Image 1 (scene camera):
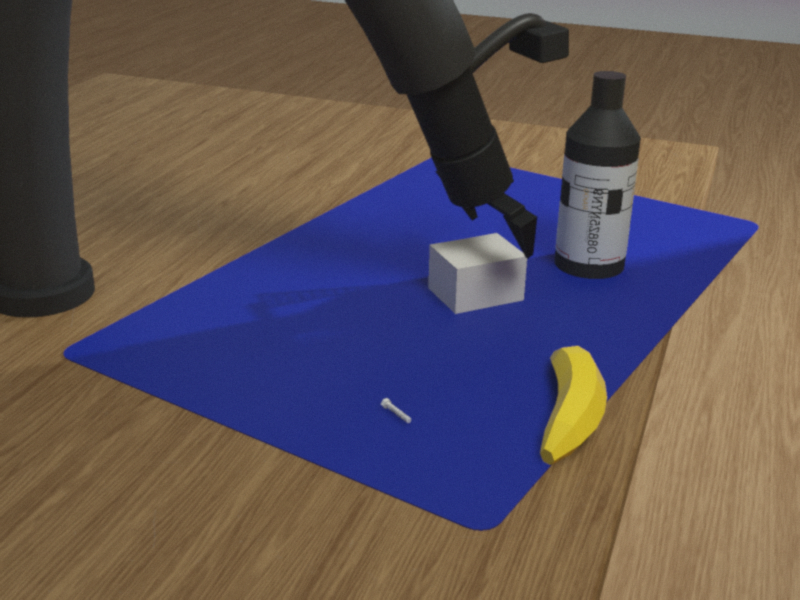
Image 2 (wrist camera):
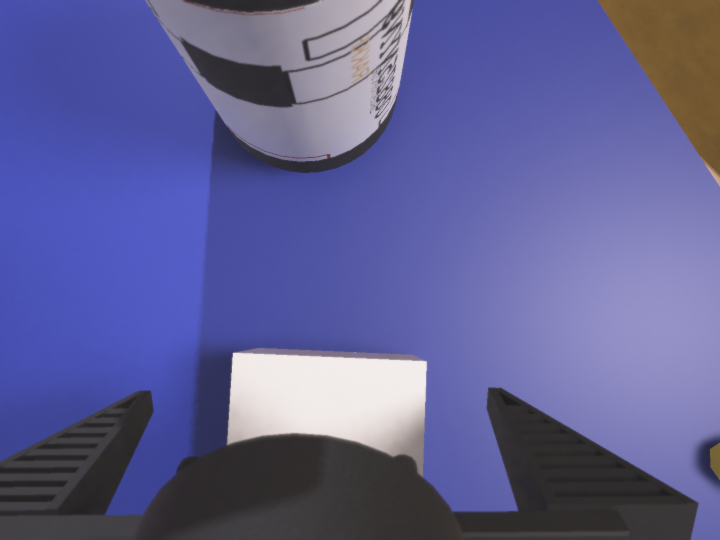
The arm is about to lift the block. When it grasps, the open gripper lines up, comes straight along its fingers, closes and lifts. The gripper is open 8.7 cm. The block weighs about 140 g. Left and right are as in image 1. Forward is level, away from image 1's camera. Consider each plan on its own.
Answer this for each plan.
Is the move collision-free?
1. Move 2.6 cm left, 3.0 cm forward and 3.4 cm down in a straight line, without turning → No.
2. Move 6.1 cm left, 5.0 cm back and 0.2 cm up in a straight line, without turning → Yes.
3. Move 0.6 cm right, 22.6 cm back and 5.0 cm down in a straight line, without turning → No.
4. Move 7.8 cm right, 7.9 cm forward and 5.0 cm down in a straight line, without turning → No.
